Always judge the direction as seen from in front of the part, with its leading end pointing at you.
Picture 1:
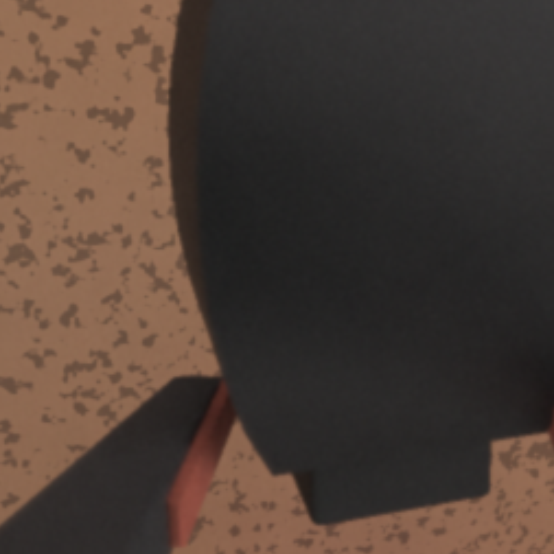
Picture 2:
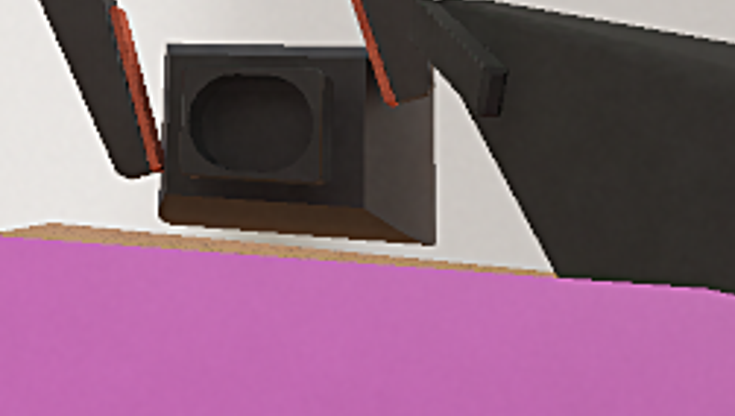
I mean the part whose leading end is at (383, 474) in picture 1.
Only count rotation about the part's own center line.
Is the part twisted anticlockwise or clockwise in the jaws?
Clockwise
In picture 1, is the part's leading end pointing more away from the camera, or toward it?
Away
